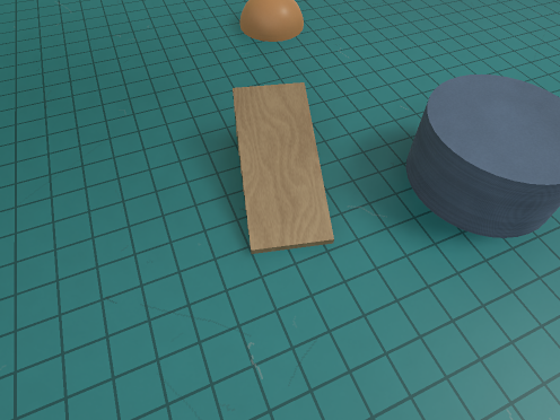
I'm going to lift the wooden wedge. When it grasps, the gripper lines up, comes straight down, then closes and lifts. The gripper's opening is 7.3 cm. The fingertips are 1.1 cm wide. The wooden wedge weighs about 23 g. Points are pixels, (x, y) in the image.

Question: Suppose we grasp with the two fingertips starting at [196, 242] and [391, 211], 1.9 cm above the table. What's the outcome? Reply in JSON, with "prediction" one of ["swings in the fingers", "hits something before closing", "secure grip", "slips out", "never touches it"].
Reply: {"prediction": "never touches it"}
